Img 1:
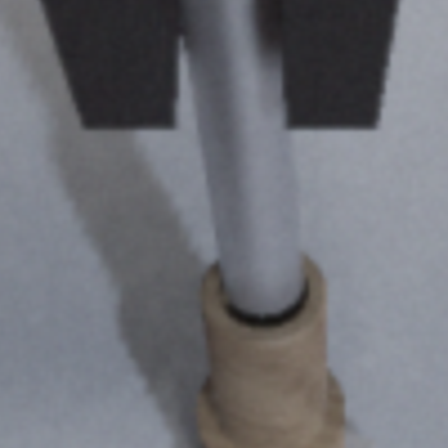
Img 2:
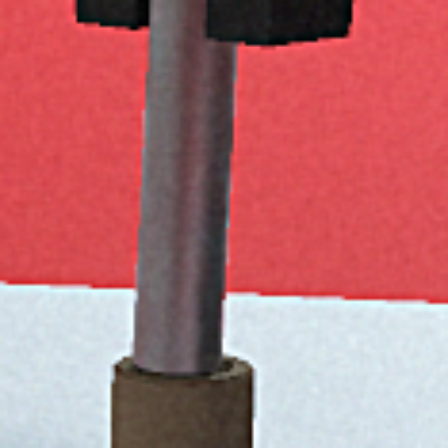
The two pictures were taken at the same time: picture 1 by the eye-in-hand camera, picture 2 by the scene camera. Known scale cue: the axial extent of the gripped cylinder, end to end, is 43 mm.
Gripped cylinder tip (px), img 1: (263, 280)
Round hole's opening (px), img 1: (263, 290)
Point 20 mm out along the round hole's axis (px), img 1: (253, 125)
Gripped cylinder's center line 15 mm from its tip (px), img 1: (249, 161)
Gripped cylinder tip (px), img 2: (176, 363)
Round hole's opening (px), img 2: (183, 364)
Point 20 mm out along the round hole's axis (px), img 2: (189, 110)
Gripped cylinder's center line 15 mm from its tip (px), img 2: (186, 172)
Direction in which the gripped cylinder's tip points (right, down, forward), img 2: [-0.05, 1.00, 0.07]
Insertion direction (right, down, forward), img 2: [-0.02, 1.00, 0.05]
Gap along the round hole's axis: 0.3 mm
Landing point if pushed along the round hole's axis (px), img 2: (176, 366)
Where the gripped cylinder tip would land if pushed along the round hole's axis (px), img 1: (263, 282)
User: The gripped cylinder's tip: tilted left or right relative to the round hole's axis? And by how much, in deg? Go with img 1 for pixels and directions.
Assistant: Right, 2°
